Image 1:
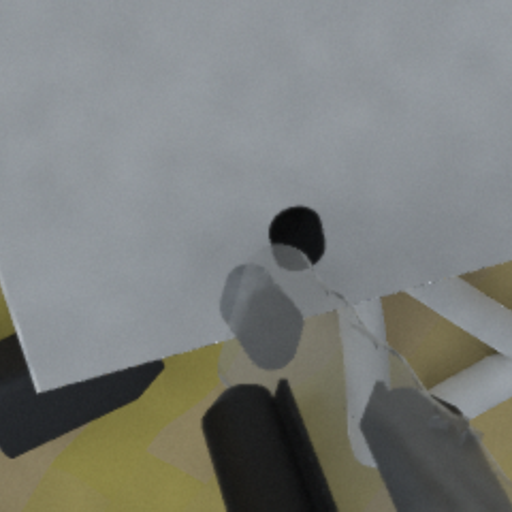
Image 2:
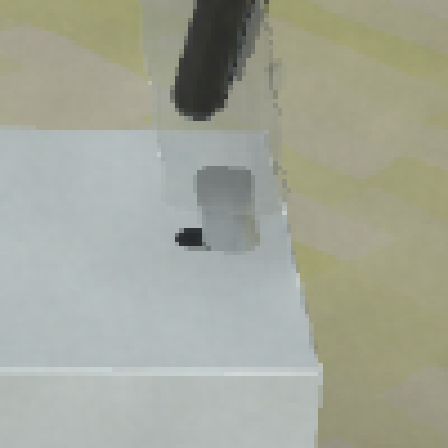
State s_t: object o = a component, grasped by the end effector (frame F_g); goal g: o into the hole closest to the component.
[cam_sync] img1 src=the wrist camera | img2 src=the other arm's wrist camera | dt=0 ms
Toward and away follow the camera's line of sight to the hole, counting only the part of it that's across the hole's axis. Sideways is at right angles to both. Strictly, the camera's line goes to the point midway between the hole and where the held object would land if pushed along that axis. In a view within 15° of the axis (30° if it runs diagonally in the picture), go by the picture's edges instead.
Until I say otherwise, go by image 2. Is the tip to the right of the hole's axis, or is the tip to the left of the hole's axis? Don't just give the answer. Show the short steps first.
Tip at (231, 243), hole at (207, 238)
Gap along the axis ≈ 3.2 mm
Pushed straight in, it lands at (229, 268)
Its miss has a component of 24.6 px to the right
Scale that way ≈ 8.63 px/mm
Offset = 24.6 / 8.63 = 2.9 mm
=> Right
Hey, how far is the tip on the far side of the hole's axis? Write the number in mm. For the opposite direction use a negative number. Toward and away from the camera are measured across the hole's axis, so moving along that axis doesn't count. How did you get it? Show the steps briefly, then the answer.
Image 2: tip at (231, 243), hole at (207, 238)
Image 1: tip at (243, 294), hole at (297, 238)
Let g be the gap along the axis, d the offset away from image 2's camera, and s the offset to the right in image 2
s ≈ 2.9 mm
In image 2 it looks -0.3 mm out along the axis: 0.88 g + 0.47 d = -0.3
In image 1 it looks -7.3 mm across the axis (right is positive): 0.9 d - 0.44 s = -7.3
Solving: g = 3.2 mm, d = -6.7 mm
=> -6.7
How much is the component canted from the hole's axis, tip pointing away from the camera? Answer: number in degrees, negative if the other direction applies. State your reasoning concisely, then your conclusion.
If it were straight, the component would be seen about 62° from end-on
It's seen about 62° from end-on
Its back end leans 62 - 62 = 0°
=> 0
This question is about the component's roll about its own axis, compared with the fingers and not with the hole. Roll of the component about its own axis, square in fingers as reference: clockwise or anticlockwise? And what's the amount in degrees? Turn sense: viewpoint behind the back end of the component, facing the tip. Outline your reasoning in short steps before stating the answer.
Across its tip, its midline runs from (205, 240) to (257, 246)
Square in the fingers, that would run from (203, 242) to (259, 244)
So it's rolled about 10° clockwise
=> 10° clockwise
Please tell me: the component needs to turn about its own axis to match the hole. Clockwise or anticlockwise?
Anticlockwise
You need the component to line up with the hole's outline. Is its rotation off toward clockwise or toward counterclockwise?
It's off toward clockwise.
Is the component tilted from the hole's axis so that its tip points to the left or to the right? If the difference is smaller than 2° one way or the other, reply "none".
Right
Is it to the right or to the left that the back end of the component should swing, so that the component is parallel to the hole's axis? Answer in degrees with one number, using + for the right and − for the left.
10
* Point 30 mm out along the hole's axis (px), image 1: (458, 459)
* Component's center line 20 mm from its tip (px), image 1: (327, 404)
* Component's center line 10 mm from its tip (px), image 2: (221, 164)
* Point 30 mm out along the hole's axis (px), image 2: (222, 0)
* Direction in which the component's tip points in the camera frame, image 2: [0.11, 0.87, 0.47]
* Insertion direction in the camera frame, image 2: [-0.06, 0.87, 0.49]
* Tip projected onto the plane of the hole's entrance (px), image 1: (232, 275)
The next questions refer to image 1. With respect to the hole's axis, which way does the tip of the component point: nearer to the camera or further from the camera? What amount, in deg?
9° further
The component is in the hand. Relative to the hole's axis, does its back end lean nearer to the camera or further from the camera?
Nearer
